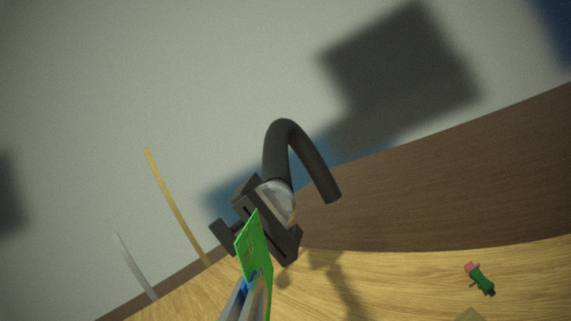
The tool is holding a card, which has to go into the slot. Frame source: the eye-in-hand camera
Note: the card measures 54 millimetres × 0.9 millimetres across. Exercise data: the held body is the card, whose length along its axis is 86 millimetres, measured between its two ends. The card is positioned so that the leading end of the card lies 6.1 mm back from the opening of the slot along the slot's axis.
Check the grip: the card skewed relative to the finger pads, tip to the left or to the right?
left
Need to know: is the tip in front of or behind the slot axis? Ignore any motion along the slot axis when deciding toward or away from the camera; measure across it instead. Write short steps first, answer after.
Tip at (265, 239), slot at (264, 233)
Gap along the axis ≈ 6.1 mm
Pushed straight in, it lands at (265, 237)
Its miss has a component of 3.8 px away from the viewer
Scale that way ≈ 1.13 px/mm
Offset = 3.8 / 1.13 = 3.4 mm
=> behind
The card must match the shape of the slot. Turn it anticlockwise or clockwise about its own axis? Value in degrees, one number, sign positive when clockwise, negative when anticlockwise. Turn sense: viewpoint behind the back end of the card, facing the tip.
-25
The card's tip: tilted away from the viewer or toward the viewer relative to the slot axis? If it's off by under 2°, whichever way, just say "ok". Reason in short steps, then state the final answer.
Tip at (265, 239)
50 mm back along its center line: (259, 265)
If it were straight, that would be at (257, 266)
The difference has a component of 1.4 px toward the viewer
At about 1.45 px/mm, that's 1.4 / 1.45 = 1.0 mm
Its back end leans asin(1.0 / 50) = 1° that way, so its tip points away from the viewer
=> ok
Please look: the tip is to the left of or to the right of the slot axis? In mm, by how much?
1.7 mm right
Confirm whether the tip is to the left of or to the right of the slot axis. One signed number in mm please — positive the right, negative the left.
+1.7
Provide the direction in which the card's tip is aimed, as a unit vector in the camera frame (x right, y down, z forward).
[-0.01, 0.03, 1.00]
